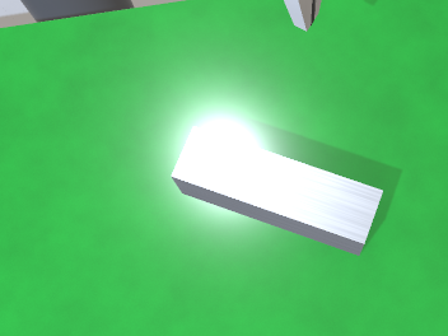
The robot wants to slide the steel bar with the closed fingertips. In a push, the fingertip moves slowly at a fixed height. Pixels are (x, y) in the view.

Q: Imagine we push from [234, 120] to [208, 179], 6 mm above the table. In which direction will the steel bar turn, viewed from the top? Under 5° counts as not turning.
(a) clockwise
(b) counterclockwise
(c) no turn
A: b
